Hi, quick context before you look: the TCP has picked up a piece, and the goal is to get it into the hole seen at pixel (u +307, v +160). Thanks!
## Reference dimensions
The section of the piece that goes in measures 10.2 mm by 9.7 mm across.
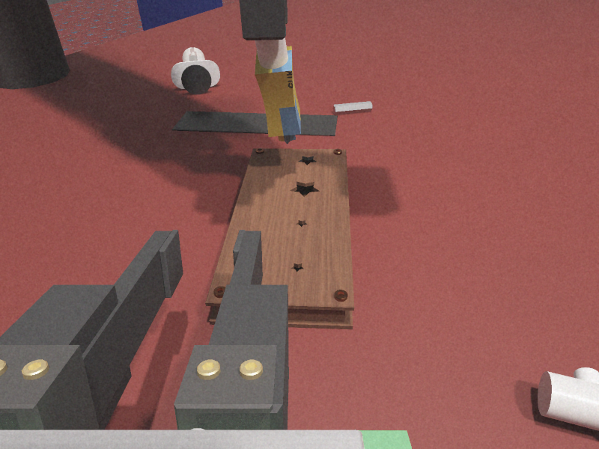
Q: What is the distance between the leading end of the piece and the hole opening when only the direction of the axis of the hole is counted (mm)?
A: 19.1
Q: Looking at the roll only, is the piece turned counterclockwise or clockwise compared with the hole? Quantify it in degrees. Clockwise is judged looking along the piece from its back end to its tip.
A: Unclear from this view: probably between 14° clockwise and 14° counterclockwise. I'd look again from closer, or from another side.
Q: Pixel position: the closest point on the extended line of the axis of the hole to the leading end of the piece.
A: (307, 132)
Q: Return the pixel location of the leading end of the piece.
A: (287, 138)
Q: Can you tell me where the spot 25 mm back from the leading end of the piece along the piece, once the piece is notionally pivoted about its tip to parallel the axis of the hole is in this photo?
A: (285, 97)
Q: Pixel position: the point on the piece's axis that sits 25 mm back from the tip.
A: (281, 104)
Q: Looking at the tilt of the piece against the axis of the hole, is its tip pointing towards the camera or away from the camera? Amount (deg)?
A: 16° away
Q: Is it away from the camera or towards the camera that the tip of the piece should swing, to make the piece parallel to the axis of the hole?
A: towards
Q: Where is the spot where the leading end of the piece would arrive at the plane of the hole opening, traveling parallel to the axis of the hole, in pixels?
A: (288, 166)
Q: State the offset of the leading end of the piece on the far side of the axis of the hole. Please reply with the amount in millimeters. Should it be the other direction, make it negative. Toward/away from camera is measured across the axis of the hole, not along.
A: -7.6
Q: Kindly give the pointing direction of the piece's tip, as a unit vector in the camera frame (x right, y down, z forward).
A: [0.11, 0.59, 0.80]
